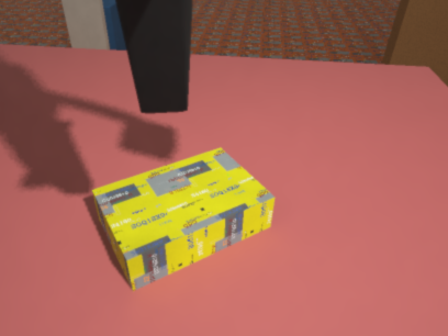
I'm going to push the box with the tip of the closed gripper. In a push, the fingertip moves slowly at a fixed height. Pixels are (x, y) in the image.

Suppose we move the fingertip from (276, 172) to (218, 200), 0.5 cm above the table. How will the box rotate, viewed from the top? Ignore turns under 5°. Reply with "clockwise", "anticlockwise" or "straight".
straight
